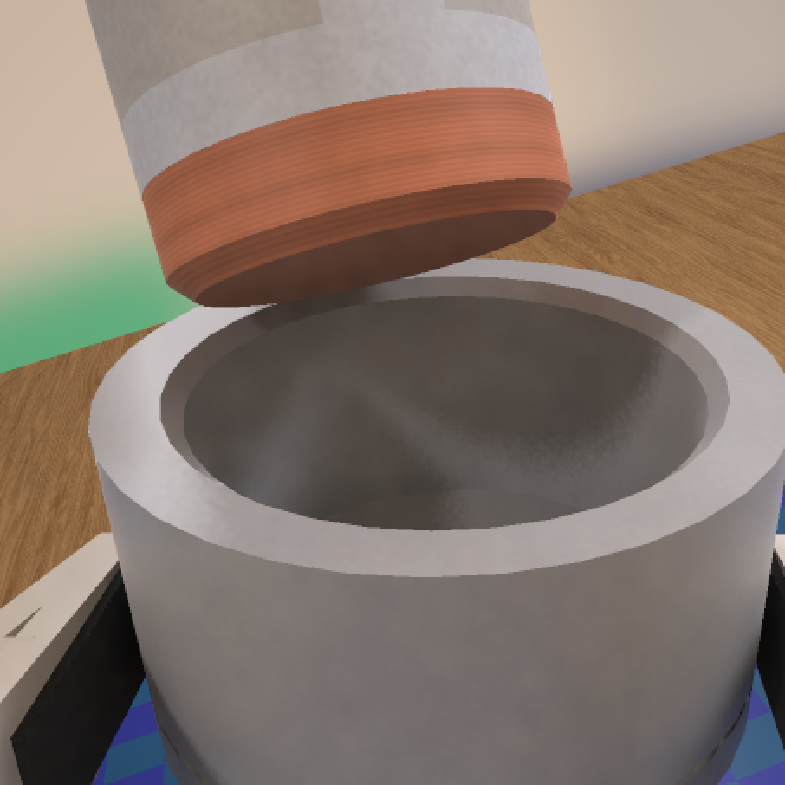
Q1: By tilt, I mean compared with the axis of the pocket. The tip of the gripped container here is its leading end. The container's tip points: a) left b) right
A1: b
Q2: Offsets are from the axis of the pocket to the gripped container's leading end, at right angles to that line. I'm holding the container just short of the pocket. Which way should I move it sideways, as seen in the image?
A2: Right.
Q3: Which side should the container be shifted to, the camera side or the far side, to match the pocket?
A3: The camera side, 7 mm.
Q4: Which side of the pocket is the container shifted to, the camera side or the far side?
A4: The far side, 7 mm.
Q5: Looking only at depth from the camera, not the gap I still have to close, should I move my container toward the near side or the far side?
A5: Toward the near side.
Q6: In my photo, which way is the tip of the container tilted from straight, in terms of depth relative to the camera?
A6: Toward the camera
